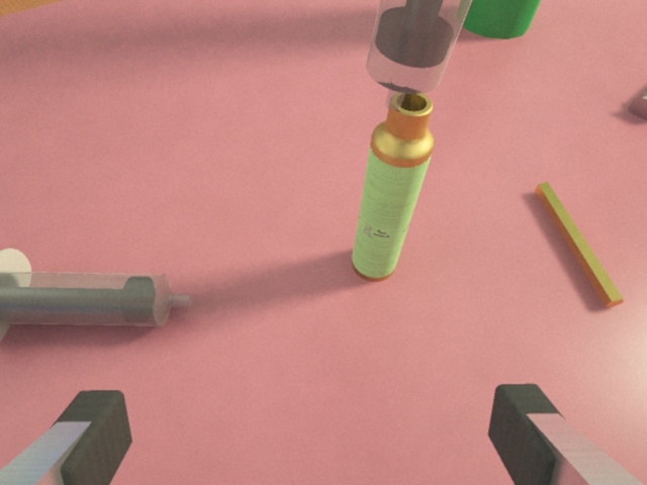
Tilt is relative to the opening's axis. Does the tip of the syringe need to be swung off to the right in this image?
Yes.
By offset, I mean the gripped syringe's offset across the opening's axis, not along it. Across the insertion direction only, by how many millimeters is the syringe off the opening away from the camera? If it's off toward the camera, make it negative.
-4.7 mm
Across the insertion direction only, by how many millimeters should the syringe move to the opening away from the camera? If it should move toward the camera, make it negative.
+4.7 mm
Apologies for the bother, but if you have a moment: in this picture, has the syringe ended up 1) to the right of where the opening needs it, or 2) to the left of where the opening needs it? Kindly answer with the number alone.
2
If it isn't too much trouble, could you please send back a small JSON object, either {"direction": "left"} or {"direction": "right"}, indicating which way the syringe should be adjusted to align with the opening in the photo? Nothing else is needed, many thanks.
{"direction": "right"}
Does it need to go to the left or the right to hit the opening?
right
